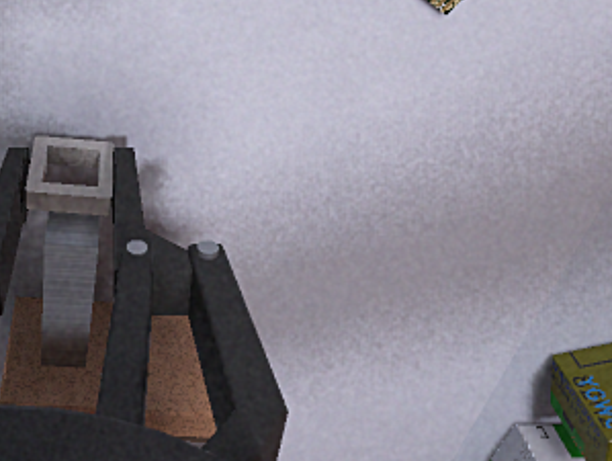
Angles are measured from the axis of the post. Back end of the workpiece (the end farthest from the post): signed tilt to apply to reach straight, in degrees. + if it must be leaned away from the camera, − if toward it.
5°
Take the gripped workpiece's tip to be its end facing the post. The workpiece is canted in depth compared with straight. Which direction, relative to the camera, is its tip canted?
Away from the camera
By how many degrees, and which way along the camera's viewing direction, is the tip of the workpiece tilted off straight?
5° away from the camera
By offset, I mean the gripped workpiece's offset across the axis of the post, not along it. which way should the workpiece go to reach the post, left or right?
right
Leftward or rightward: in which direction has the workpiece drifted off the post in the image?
Leftward
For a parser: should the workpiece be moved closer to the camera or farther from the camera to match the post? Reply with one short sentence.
It should be moved closer to the camera.
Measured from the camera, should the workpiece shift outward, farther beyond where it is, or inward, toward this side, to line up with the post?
Inward
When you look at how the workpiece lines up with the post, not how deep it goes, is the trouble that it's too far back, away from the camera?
Yes
